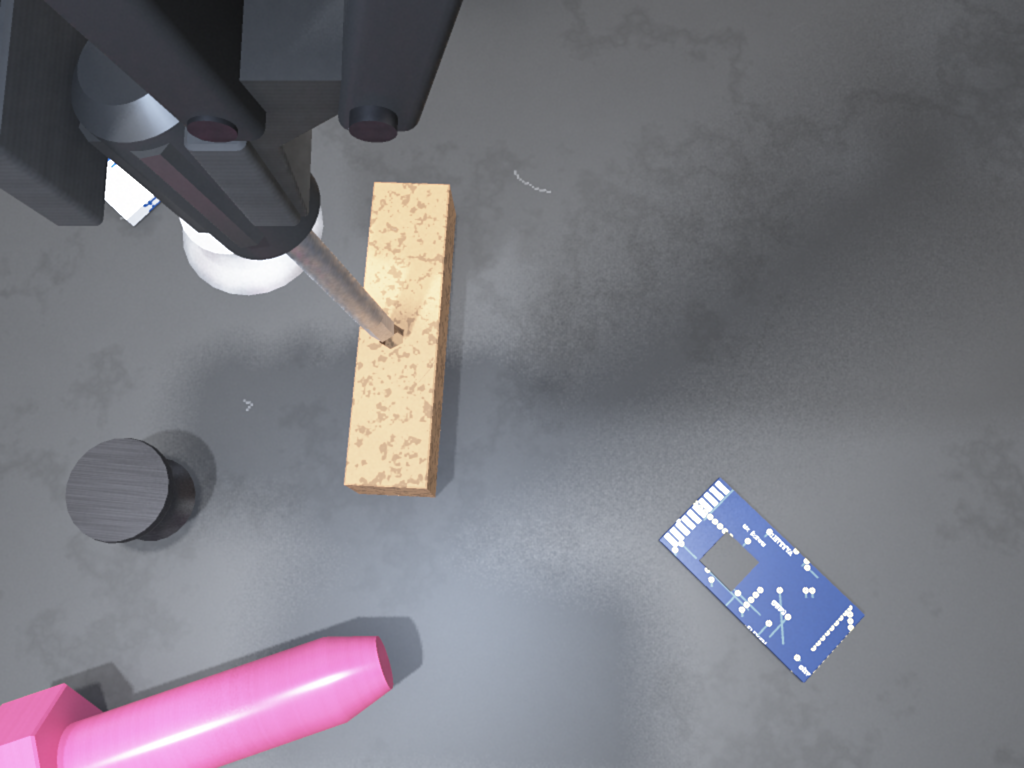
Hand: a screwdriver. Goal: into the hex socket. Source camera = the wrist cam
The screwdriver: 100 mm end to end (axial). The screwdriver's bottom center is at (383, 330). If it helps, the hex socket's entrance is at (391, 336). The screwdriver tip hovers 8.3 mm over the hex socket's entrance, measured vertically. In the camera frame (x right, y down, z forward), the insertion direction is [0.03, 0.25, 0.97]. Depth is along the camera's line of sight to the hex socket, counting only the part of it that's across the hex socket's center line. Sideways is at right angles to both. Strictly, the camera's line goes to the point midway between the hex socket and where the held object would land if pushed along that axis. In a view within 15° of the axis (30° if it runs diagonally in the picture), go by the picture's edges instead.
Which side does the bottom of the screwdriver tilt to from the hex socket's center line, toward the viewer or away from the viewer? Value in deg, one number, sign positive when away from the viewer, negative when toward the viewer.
-4
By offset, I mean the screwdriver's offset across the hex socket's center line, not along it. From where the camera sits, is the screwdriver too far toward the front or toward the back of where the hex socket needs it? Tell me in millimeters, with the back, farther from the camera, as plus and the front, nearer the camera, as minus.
-0.8 mm
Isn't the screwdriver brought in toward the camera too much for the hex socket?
Yes
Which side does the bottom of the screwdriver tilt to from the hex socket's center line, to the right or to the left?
Right
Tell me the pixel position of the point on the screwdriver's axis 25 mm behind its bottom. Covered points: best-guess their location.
(346, 291)
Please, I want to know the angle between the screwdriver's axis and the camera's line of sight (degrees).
25
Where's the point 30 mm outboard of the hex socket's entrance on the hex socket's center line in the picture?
(367, 291)
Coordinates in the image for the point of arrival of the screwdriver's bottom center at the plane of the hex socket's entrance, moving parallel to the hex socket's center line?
(389, 340)
